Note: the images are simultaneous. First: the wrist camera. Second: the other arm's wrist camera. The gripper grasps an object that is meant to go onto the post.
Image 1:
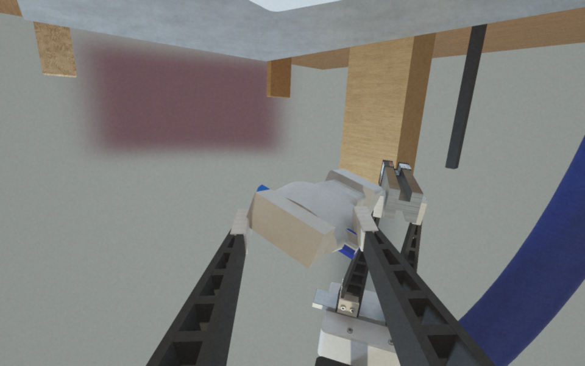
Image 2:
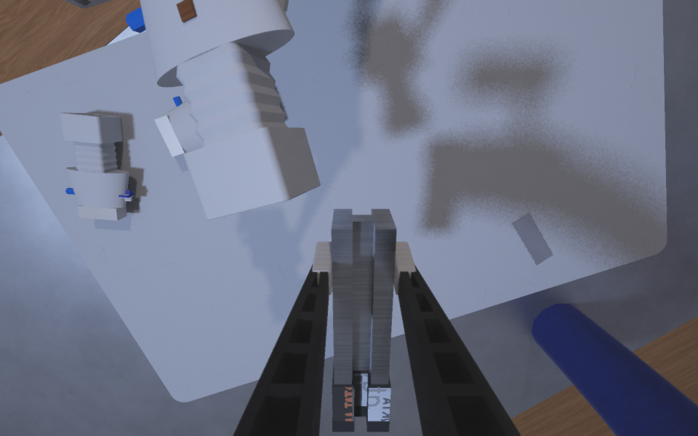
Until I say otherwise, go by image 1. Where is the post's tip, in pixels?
[402, 206]
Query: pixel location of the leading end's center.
[352, 198]
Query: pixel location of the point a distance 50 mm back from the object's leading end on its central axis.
[323, 210]
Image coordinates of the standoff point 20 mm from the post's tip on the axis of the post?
[406, 217]
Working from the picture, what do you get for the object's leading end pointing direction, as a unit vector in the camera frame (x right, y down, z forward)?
[0.49, -0.08, 0.87]
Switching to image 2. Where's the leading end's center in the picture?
[268, 201]
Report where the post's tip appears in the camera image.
[362, 218]
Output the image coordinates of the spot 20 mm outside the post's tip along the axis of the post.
[363, 161]
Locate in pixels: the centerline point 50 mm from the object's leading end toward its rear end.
[220, 54]
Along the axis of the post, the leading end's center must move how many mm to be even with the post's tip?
5.7 mm
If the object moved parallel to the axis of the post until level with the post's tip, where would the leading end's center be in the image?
[269, 216]
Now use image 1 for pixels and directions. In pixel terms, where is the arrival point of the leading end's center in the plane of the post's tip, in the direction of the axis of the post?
[353, 195]
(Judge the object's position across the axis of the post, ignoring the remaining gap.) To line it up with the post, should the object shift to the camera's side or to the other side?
the other side
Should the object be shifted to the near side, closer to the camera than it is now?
No
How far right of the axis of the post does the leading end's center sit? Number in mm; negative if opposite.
-32.1
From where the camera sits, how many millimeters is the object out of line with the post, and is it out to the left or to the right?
32.1 mm, to the left
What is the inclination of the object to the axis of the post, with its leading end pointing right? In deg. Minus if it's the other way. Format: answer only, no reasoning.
13
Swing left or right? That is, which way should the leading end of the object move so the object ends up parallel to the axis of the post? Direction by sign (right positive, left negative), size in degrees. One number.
-13
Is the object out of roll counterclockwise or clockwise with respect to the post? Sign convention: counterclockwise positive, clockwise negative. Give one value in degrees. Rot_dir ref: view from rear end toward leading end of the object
-14
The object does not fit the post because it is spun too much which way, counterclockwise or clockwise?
clockwise
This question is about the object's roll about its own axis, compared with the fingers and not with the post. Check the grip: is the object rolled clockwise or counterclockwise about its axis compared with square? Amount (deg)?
Clockwise, 25°
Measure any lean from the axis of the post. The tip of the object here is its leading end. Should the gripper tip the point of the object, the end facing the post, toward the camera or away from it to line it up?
Toward the camera
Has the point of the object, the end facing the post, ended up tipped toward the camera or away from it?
Away from it
